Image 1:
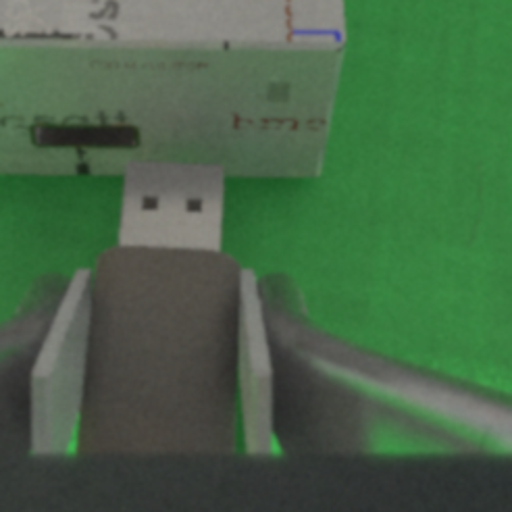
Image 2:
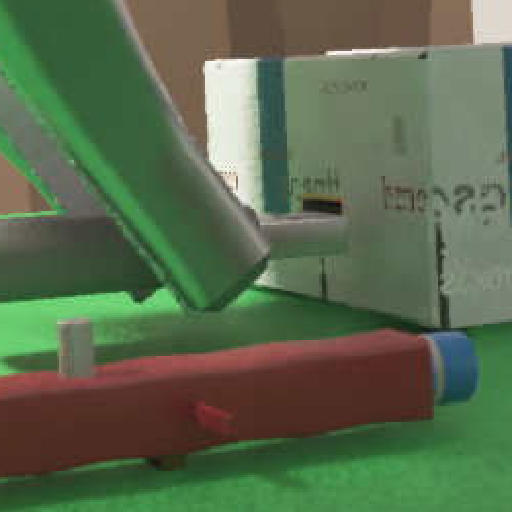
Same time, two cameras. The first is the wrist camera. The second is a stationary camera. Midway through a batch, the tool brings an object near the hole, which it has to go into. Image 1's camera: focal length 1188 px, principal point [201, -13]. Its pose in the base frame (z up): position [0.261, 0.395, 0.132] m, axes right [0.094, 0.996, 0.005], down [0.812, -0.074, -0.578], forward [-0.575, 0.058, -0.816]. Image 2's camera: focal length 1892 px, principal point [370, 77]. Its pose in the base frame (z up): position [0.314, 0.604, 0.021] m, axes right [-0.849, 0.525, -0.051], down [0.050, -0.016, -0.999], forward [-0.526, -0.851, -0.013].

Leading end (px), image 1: [175, 170]
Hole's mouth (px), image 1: [85, 136]
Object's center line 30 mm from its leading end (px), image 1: [157, 417]
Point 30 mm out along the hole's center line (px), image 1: [67, 375]
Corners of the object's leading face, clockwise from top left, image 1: [126, 159], [224, 164], [223, 180], [128, 176]
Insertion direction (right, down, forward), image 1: [0.01, -0.82, 0.58]
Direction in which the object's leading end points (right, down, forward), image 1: [0.05, -0.81, 0.58]
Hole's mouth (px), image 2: [323, 217]
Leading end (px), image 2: [330, 231]
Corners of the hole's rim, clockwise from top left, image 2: [303, 196], [342, 201], [344, 239], [305, 233]
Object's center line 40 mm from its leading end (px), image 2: [15, 258]
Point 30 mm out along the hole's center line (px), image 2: [105, 237]
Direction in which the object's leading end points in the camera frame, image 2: [0.92, -0.05, 0.39]
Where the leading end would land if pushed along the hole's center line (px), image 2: [360, 228]
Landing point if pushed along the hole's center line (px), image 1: [176, 139]
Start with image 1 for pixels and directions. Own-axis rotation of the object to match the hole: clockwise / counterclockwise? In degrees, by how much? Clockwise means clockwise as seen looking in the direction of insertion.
0°
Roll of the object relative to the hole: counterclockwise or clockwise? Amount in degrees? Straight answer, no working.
0°
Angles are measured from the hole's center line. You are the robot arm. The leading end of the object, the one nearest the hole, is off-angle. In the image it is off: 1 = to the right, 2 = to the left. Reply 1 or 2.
1
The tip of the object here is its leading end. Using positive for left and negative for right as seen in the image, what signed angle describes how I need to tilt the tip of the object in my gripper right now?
3°
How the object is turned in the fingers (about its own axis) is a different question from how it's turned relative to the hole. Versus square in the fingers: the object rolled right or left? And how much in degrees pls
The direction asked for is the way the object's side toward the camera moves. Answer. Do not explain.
0°
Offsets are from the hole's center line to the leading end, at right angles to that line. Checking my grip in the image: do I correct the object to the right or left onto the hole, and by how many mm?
Left, 11.5 mm
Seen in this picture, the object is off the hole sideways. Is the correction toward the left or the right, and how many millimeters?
Toward the left, 11.5 mm
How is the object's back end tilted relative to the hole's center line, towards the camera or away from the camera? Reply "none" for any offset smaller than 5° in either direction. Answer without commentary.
none
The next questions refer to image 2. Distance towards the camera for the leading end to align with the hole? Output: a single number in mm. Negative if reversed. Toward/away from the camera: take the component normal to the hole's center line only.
-11.4
